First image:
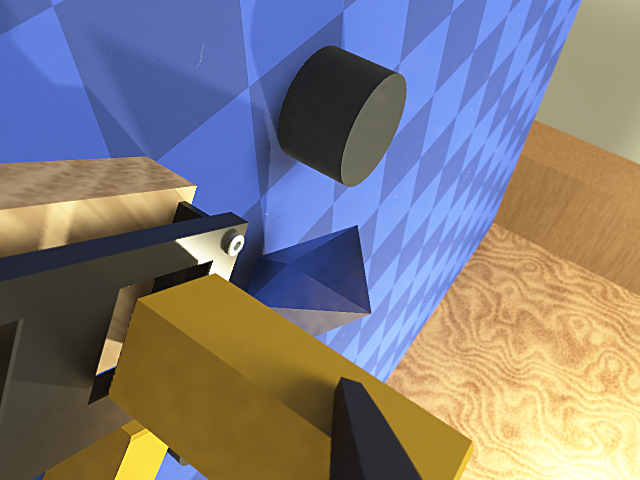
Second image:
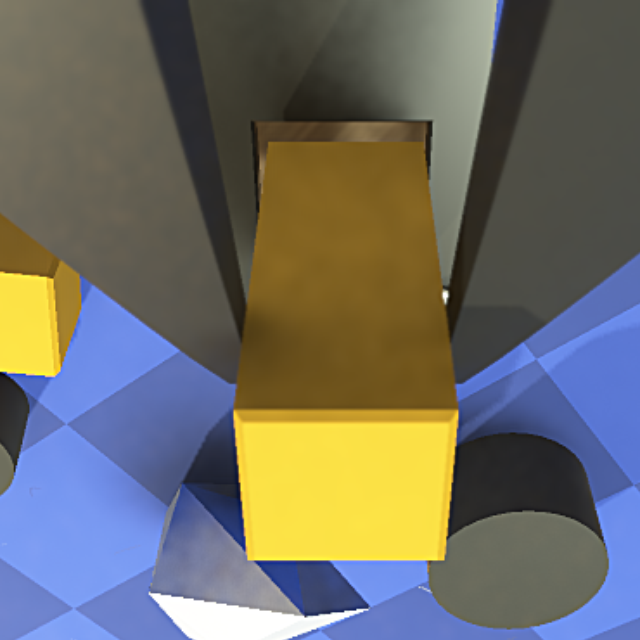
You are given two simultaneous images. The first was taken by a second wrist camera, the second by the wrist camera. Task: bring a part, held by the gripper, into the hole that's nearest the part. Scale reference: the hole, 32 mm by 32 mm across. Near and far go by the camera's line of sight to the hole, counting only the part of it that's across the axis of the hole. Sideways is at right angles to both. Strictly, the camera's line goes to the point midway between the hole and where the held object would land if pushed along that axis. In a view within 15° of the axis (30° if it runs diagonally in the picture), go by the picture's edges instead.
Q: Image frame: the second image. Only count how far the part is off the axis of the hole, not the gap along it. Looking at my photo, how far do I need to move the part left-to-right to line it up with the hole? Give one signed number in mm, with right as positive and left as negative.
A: -1 mm
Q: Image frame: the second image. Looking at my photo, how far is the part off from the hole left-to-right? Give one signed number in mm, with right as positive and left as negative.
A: +1 mm
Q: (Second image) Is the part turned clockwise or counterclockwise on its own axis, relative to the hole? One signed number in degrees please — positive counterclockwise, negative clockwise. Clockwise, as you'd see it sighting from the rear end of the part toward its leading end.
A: 0
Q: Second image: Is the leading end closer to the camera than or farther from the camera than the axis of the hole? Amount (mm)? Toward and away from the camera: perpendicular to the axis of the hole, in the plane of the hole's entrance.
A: 0 mm
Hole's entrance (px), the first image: (154, 328)
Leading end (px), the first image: (161, 329)
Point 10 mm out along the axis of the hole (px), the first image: (183, 349)
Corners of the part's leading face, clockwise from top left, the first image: (136, 299), (207, 275), (181, 353), (109, 388)
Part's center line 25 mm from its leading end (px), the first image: (236, 384)
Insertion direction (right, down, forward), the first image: [-0.82, -0.47, 0.34]
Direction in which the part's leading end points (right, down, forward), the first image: [-0.81, -0.47, 0.34]
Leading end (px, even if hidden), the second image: (345, 207)
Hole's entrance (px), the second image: (342, 201)
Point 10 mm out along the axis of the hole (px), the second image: (342, 228)
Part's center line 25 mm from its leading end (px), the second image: (345, 279)
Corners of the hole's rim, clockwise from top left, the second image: (253, 123), (429, 122), (421, 272), (263, 272)
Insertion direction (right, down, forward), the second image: [0.00, -0.65, 0.76]
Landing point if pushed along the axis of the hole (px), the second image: (345, 203)
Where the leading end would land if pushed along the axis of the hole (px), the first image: (155, 325)
